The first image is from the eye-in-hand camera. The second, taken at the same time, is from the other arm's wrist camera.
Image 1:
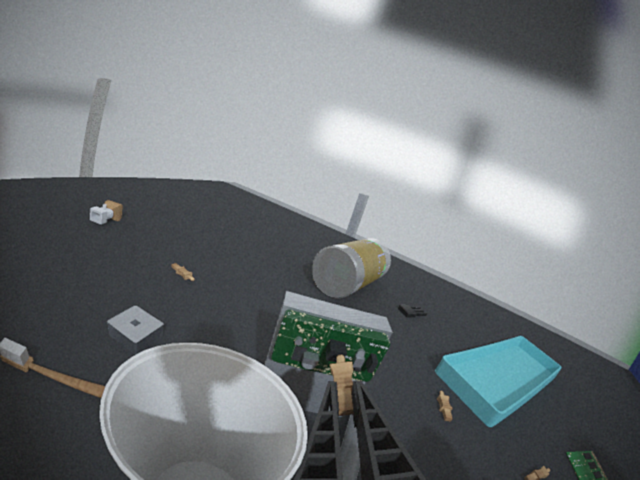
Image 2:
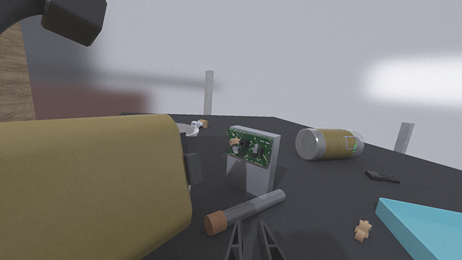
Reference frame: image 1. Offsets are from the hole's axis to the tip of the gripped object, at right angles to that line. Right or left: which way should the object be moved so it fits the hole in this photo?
left

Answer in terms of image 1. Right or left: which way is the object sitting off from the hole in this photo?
right

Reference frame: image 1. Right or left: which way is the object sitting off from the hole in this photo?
right

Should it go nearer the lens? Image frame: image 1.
No

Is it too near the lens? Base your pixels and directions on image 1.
Yes

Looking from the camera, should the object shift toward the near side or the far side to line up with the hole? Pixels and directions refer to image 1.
Far side
